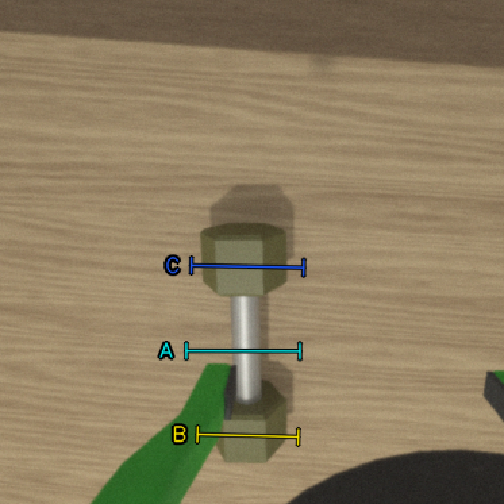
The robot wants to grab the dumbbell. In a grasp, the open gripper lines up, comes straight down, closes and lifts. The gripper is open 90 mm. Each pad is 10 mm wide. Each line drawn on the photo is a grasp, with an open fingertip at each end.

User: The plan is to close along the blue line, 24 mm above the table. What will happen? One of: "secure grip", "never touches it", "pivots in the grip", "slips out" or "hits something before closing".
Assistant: pivots in the grip
